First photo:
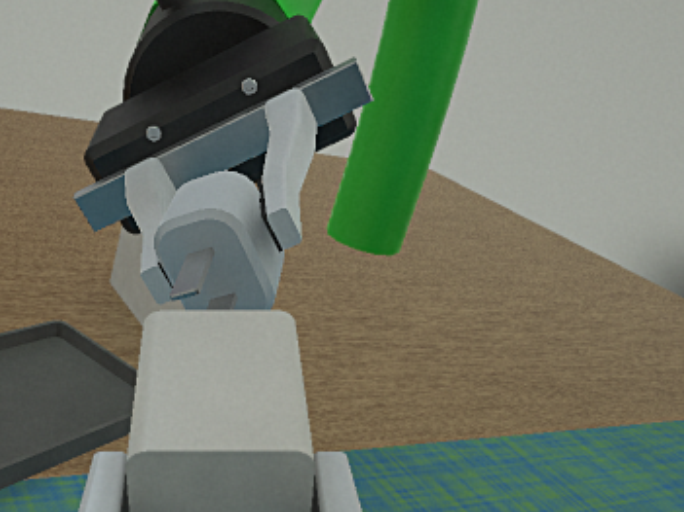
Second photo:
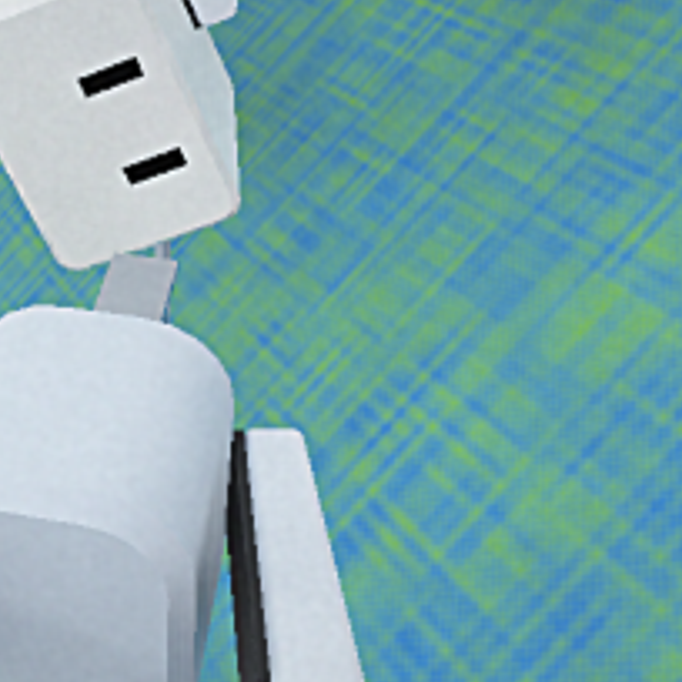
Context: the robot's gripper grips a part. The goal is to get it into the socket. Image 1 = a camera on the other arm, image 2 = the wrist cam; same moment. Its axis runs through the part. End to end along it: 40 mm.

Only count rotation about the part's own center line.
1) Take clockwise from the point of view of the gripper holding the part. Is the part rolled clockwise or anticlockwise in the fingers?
Anticlockwise
